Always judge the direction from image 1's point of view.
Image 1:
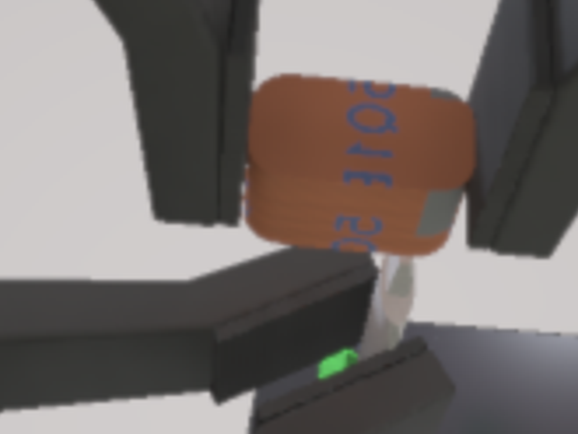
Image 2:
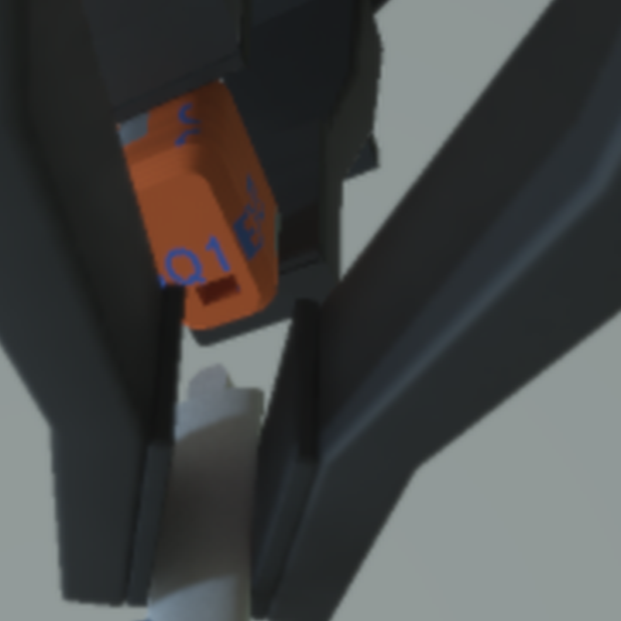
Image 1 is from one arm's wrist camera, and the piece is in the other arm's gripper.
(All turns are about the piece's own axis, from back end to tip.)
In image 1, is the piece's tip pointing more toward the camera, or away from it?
toward
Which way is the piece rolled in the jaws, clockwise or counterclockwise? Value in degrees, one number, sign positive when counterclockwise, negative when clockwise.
-31
